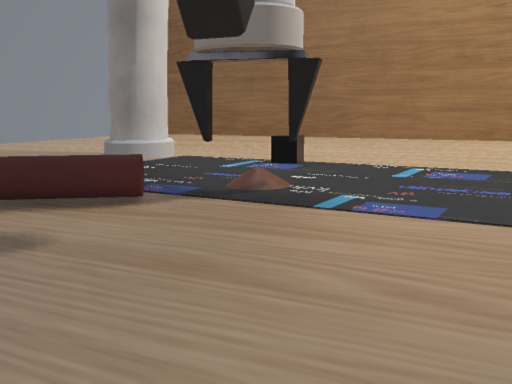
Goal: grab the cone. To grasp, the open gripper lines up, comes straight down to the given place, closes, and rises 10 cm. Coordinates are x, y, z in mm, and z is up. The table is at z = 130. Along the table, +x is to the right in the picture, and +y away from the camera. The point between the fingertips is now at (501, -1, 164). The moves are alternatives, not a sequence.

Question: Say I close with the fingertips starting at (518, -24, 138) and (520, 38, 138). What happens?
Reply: It slips out of the fingers as they lift.

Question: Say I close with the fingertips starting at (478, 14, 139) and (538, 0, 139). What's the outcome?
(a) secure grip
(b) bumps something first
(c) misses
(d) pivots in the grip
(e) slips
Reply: e

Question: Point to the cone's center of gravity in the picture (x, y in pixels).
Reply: (258, 180)
